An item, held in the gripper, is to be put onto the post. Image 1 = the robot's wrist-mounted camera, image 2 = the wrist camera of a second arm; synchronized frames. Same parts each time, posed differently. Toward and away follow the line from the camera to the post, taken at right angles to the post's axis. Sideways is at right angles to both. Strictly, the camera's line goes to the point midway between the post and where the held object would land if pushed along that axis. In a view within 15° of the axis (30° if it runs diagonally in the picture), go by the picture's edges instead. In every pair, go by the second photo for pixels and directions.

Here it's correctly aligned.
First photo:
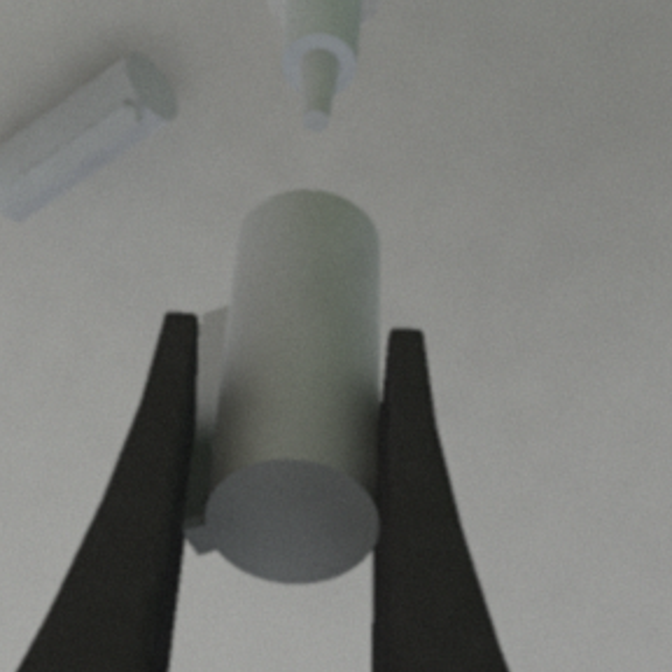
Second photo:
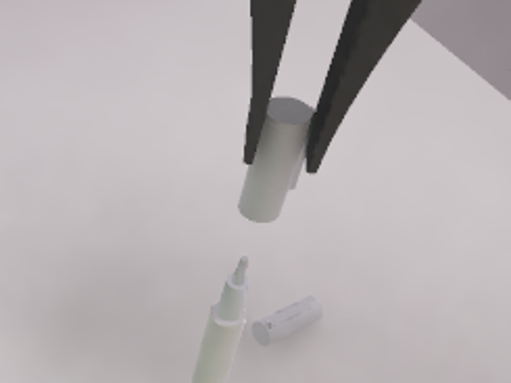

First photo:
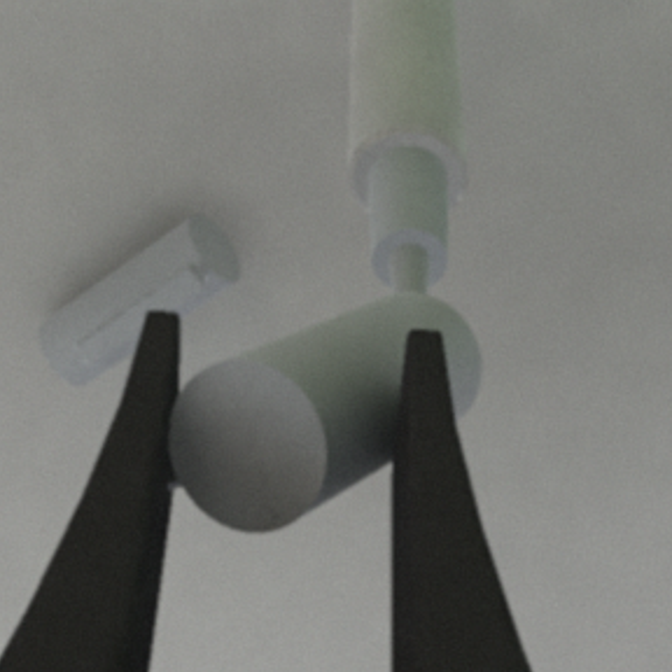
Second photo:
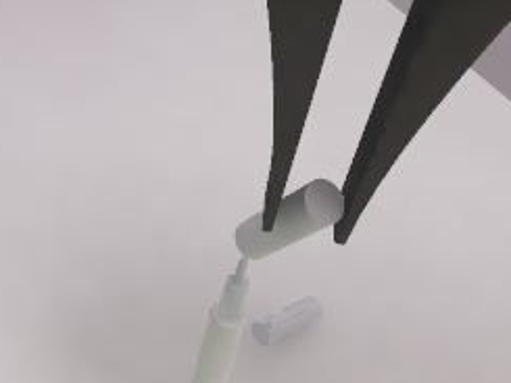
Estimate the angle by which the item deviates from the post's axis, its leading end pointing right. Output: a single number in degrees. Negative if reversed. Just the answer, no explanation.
-27

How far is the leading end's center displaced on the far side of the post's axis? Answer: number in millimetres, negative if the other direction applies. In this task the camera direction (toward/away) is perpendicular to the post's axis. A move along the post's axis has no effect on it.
-3.7

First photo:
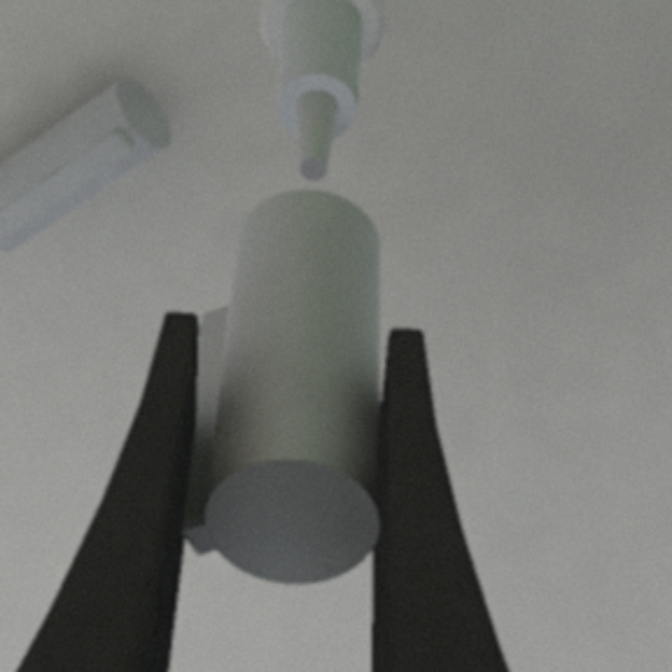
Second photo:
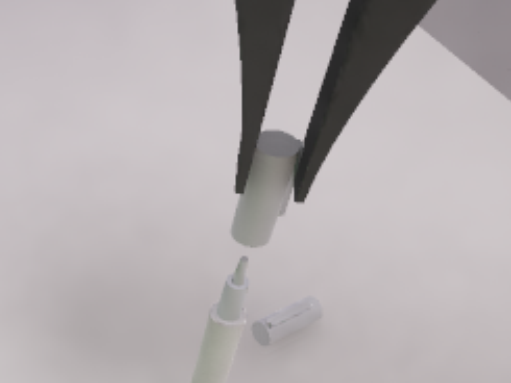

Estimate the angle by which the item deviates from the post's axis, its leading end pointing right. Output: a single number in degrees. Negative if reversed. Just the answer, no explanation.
0

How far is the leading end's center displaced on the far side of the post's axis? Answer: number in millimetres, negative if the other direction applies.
2.4

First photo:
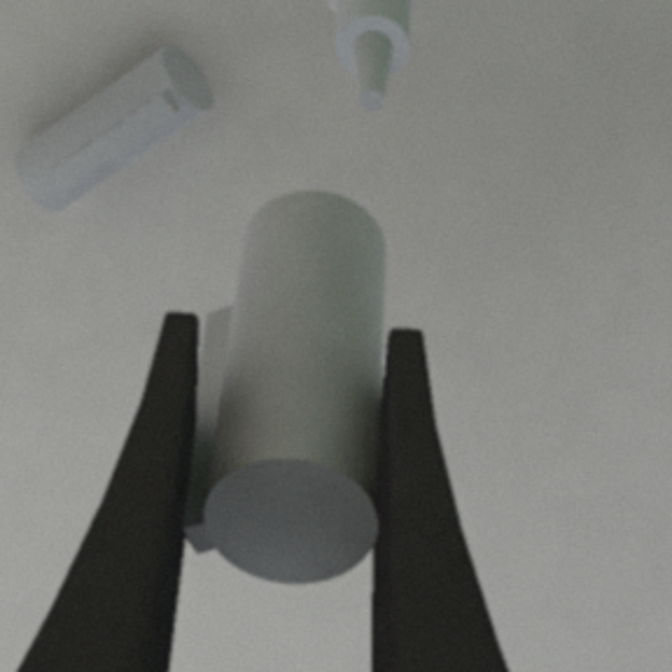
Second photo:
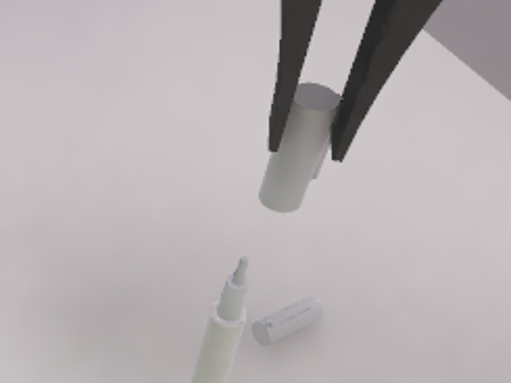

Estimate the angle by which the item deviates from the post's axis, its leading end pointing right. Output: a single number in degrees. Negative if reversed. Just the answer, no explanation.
-1

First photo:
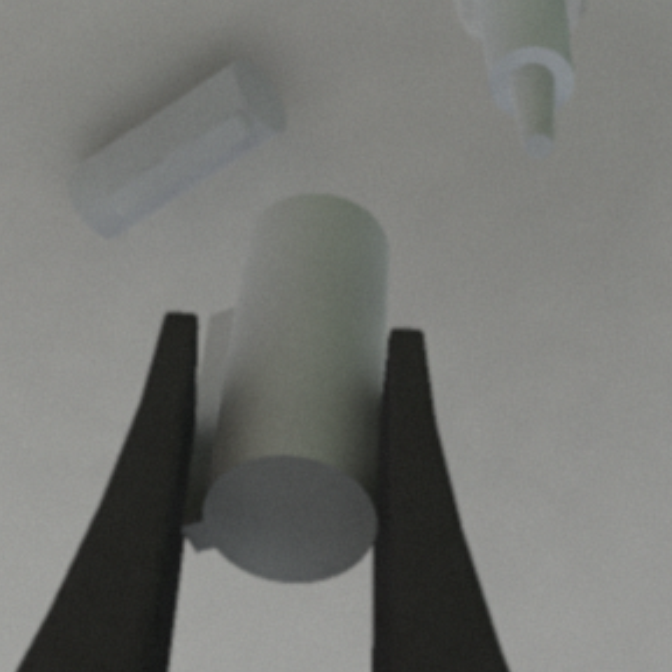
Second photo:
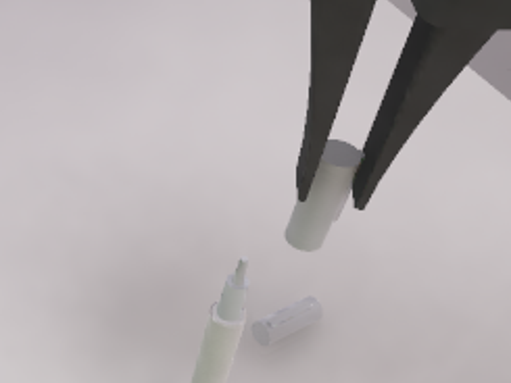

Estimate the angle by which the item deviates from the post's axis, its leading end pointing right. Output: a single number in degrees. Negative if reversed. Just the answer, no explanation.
-2

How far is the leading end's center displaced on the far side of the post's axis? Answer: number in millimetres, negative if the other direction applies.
13.0
